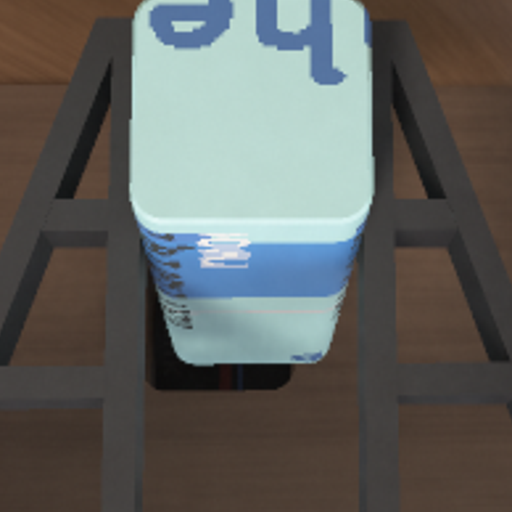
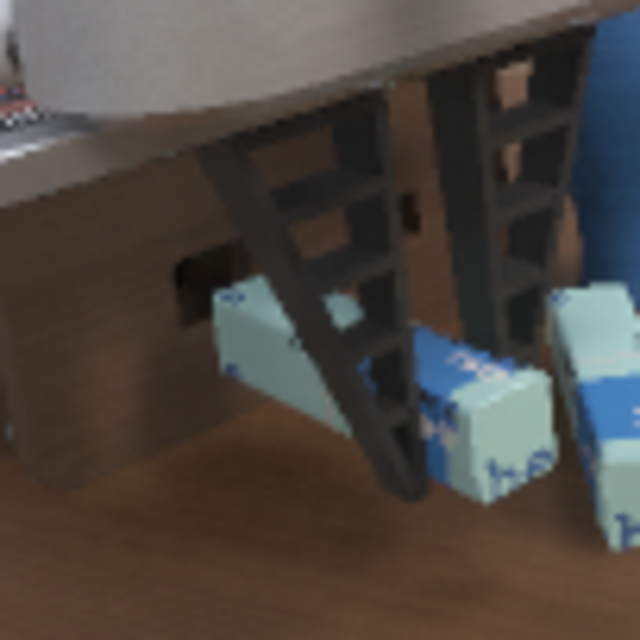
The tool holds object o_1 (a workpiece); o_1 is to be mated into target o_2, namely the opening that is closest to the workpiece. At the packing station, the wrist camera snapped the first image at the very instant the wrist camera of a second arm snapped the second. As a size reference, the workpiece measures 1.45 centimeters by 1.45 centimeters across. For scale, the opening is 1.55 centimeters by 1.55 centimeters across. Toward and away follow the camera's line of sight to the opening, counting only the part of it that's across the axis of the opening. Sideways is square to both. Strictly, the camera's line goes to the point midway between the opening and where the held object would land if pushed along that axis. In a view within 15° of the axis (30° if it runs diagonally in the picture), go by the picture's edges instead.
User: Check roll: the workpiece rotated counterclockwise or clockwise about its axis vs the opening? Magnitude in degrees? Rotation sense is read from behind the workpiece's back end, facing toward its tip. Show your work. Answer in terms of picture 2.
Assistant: Across its tip, its midline runs from (247, 280) to (259, 361)
Matched to the opening, that would run from (247, 280) to (259, 361)
So it's rolled about 0°
Final answer: 0 deg
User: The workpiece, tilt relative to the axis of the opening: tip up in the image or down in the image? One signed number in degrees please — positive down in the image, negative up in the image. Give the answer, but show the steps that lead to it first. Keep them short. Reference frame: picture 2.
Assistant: Tip at (253, 321)
50 mm back along its center line: (454, 411)
If it were straight, that would be at (454, 411)
The difference has a component of 0.0 px up in the image
At about 7.29 px/mm, that's 0.0 / 7.29 = 0.0 mm
Its back end leans asin(0.0 / 50) = 0° that way
Final answer: 0
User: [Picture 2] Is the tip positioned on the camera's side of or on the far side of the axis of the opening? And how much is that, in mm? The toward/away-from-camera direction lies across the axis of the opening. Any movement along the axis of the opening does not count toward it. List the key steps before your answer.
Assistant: Tip at (253, 321), opening at (215, 290)
Gap along the axis ≈ 16.5 mm
Pushed straight in, it lands at (199, 297)
Its miss has a component of 12.6 px towards the camera
Scale that way ≈ 4.74 px/mm
Offset = 12.6 / 4.74 = 2.7 mm
Final answer: 2.7 mm to the camera's side
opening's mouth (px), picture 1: (218, 314)
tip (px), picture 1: (252, 286)
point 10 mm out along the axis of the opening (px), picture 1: (216, 298)
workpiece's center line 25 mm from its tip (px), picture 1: (252, 231)
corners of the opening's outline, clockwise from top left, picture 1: (143, 240), (294, 239), (294, 390), (141, 391)
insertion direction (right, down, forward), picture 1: [-0.08, 0.26, 0.96]
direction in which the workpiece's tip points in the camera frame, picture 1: [-0.08, 0.26, 0.96]
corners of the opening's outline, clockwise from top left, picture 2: (170, 263), (247, 235), (259, 316), (184, 347)
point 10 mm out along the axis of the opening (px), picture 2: (248, 304)
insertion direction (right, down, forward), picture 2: [-0.66, -0.16, 0.73]
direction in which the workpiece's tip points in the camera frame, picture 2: [-0.66, -0.16, 0.73]
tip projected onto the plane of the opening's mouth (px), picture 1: (251, 314)
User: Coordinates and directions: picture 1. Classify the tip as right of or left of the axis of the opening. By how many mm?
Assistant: 3.4 mm right
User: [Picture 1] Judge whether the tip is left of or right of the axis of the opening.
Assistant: right
